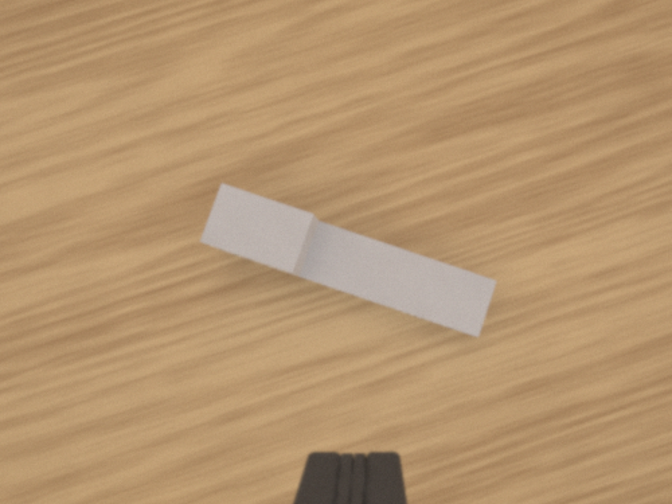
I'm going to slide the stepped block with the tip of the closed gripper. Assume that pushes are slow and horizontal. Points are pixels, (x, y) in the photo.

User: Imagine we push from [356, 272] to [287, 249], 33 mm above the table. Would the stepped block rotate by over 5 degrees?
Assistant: No.
